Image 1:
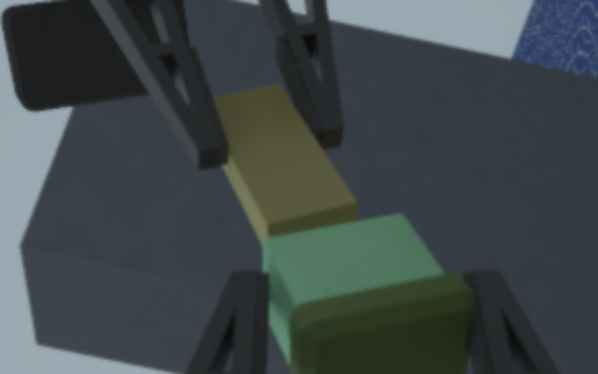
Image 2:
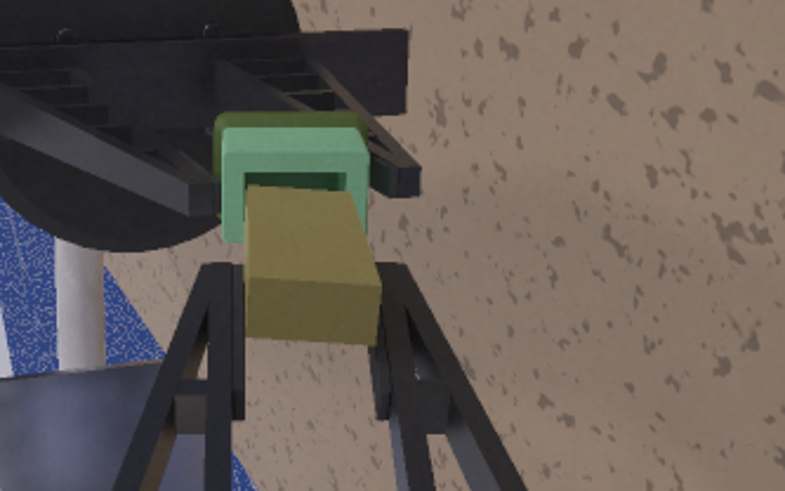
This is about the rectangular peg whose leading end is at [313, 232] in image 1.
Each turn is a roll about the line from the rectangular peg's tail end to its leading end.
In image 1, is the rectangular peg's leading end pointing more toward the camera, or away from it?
Toward

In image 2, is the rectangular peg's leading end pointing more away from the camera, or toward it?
Away

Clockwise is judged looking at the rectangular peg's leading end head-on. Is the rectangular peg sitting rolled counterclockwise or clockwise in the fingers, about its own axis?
Counterclockwise

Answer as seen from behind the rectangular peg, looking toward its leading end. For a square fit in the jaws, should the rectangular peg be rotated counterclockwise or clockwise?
Counterclockwise
